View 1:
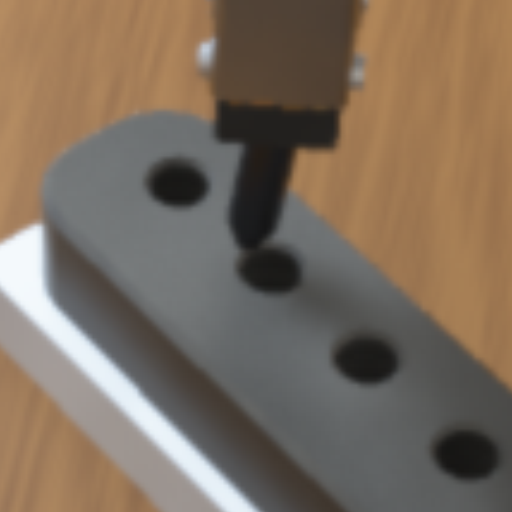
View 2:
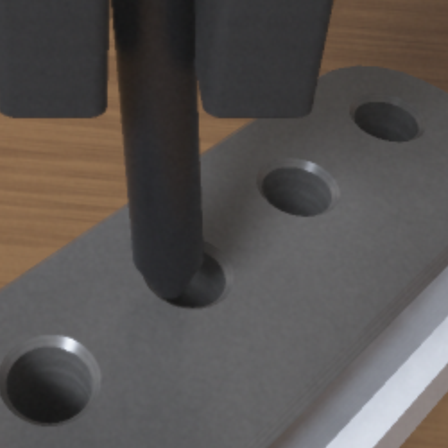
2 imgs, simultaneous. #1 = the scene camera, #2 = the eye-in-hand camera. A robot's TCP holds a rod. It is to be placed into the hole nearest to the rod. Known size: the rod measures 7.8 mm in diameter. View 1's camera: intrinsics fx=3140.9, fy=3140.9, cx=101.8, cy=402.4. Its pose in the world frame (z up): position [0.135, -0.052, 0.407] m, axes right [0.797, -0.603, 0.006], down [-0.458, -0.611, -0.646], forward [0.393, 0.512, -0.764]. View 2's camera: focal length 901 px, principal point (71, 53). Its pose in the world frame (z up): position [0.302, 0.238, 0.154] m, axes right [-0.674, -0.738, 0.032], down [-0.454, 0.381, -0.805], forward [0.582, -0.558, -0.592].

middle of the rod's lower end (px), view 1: (246, 244)
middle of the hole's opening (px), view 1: (271, 267)
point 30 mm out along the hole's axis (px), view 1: (281, 119)
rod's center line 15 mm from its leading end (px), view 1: (265, 165)
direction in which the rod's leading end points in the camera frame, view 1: [-0.15, 0.72, 0.67]
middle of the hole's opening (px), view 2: (187, 271)
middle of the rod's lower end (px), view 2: (170, 288)
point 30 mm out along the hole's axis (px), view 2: (221, 67)
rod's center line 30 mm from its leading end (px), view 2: (155, 55)
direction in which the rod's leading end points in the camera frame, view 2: [0.10, 0.87, 0.48]
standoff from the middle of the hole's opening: 1.6 mm
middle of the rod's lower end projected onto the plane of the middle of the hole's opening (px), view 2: (168, 297)
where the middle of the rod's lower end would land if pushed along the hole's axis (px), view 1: (246, 252)

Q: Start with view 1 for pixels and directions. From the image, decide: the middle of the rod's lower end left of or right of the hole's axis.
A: left

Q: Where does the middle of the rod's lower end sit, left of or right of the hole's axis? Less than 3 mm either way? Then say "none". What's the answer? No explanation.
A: left

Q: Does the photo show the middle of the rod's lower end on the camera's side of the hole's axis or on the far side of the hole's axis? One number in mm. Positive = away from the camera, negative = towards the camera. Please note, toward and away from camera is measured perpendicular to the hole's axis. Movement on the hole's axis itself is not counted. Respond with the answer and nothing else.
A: +2.6

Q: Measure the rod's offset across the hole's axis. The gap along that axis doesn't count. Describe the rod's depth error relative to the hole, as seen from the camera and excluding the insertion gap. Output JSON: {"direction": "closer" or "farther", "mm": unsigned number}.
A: {"direction": "farther", "mm": 2.6}

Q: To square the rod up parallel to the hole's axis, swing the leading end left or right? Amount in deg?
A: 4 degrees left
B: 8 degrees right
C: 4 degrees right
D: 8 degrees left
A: B

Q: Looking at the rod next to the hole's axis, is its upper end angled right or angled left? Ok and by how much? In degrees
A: right, 8 degrees

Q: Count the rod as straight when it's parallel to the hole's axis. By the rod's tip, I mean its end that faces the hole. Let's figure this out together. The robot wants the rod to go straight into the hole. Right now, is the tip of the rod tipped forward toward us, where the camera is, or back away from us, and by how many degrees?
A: Forward toward us, 7 degrees.

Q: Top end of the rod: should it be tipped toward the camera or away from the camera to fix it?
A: toward

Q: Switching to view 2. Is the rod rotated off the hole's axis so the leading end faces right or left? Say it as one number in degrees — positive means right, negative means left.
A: +9

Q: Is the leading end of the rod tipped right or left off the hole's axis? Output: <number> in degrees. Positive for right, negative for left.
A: +9
